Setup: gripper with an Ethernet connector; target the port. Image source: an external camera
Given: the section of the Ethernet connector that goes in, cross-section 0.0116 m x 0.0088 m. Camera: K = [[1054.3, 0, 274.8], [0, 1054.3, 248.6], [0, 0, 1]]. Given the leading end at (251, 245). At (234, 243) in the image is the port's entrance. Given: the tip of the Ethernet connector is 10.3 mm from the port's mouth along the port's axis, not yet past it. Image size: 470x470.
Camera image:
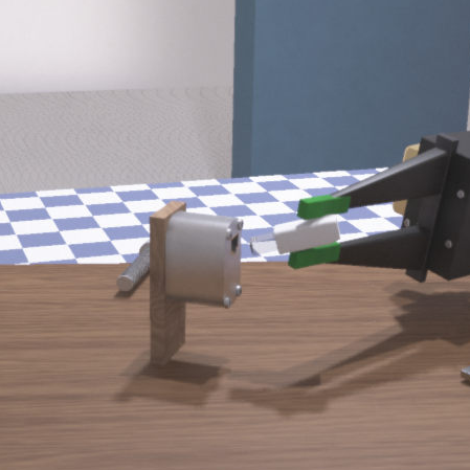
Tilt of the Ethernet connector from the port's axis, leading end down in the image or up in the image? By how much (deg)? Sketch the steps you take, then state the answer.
Leading end at (251, 245)
50 mm back along its center line: (336, 227)
If it were straight, that would be at (336, 256)
The difference has a component of 29.4 px up in the image
At about 1.78 px/mm, that's 29.4 / 1.78 = 16.5 mm
Its back end leans asin(16.5 / 50) = 19° that way, so its leading end points down in the image
Answer: 19 degrees down
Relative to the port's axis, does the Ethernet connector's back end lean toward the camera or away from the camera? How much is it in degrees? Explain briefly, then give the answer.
If it were straight, the Ethernet connector would be seen about 74° from end-on
It's seen about 82° from end-on
Its back end leans 82 - 74 = 8° away from the camera, so its leading end points toward the camera
Answer: 8 degrees away
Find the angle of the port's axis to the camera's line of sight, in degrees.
73
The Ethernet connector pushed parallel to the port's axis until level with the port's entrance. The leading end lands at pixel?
(234, 243)
